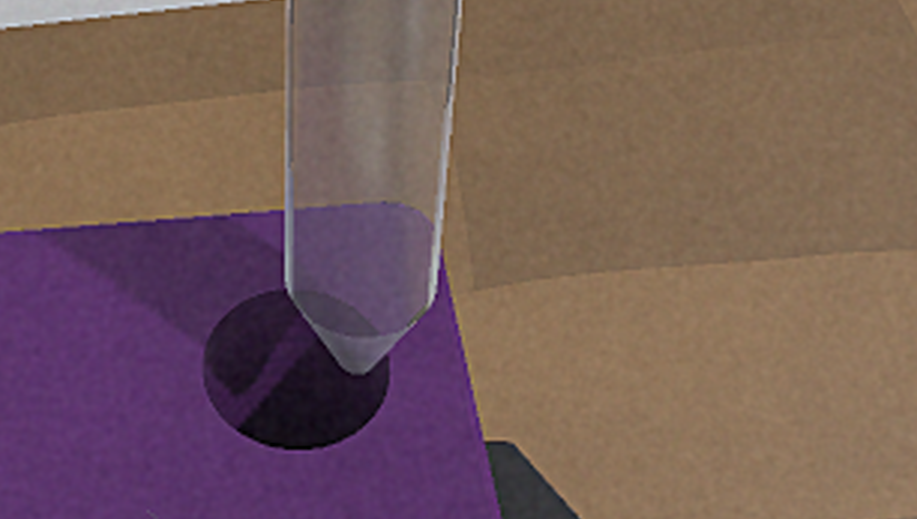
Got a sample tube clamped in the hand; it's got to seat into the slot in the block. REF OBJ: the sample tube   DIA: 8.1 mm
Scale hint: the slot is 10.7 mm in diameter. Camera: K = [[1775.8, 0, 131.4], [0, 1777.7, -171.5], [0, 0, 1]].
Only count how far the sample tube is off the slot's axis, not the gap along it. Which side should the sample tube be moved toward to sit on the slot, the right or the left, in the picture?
left
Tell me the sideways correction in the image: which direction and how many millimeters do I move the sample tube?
Left, 3.4 mm
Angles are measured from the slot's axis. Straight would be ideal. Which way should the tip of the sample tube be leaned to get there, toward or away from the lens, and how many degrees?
Away from the lens, 1.5°
